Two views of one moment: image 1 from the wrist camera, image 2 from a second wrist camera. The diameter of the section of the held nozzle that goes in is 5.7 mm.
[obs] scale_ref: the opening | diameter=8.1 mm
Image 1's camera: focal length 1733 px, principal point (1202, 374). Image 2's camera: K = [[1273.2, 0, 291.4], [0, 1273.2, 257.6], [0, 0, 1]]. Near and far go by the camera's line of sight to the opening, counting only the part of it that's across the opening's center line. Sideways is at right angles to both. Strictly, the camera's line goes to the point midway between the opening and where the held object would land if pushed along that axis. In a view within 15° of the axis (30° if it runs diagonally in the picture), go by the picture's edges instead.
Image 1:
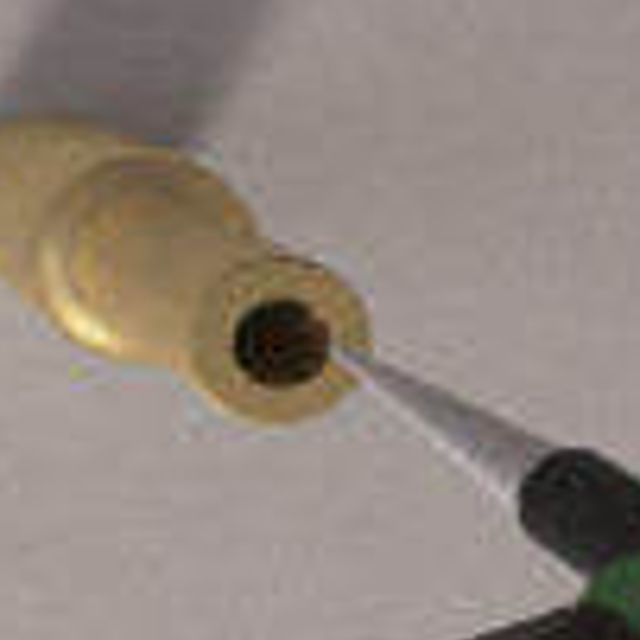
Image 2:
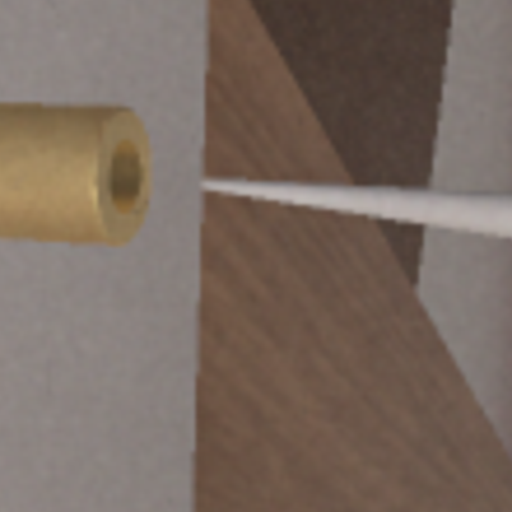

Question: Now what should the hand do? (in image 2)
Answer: Tilt the held nozzle's rear end 3° up in the image, pivoting on its tip. Shift the held nozzle 0.21 cm toward the camera. Then slide it straight in.
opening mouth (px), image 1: (282, 343)
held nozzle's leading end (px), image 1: (334, 347)
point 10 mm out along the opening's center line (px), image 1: (317, 365)
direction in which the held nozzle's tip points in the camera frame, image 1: [-0.69, -0.23, 0.69]
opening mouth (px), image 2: (125, 176)
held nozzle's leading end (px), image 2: (203, 183)
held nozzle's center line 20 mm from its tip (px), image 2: (385, 202)
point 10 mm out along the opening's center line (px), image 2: (213, 180)
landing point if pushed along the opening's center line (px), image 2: (133, 180)
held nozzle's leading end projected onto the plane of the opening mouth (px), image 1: (306, 330)
